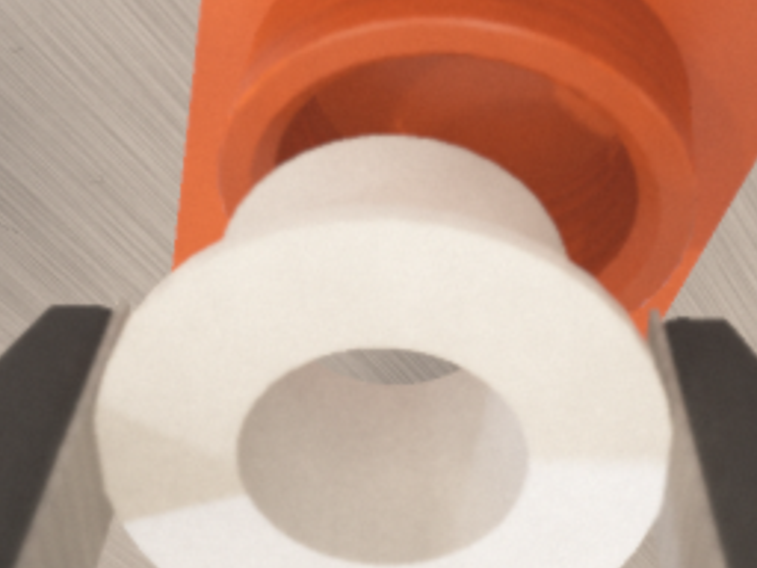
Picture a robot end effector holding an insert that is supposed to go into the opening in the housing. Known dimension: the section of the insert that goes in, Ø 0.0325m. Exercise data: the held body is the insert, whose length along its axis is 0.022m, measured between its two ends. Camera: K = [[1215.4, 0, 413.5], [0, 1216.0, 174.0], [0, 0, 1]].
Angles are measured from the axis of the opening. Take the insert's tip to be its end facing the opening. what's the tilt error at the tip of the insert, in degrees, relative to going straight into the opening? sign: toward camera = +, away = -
-15°
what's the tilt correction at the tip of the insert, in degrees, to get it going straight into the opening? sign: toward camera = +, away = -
+15°
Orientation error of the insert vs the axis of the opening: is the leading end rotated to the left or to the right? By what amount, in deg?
4° left
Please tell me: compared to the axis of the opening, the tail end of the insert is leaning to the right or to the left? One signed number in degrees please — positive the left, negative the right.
-4
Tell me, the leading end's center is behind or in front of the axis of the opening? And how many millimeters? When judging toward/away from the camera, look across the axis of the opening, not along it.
4 mm behind
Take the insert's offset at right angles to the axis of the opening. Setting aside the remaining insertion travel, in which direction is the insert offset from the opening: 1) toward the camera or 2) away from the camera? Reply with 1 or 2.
2
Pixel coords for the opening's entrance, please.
[451, 212]
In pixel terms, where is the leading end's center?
[392, 290]
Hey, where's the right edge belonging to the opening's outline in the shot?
[634, 239]
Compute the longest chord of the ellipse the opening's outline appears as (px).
369
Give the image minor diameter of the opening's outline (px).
255
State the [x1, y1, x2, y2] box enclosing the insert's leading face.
[217, 137, 567, 423]
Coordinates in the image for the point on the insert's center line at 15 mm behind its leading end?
[386, 398]
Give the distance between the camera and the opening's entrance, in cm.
11.5 cm
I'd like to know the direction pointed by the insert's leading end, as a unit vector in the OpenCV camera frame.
[0.02, -0.50, 0.86]
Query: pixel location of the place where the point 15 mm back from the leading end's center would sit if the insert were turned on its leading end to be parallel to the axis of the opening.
[369, 428]
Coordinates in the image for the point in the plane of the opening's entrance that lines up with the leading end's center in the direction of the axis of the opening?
[402, 232]
